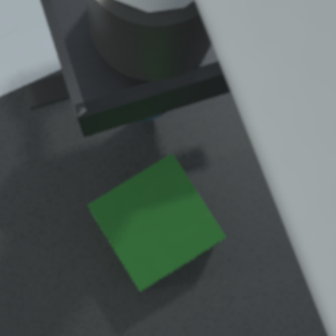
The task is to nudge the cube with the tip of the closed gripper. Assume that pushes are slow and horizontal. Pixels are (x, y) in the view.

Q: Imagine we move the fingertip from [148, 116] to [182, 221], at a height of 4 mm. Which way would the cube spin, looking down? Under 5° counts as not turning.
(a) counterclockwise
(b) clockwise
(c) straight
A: b
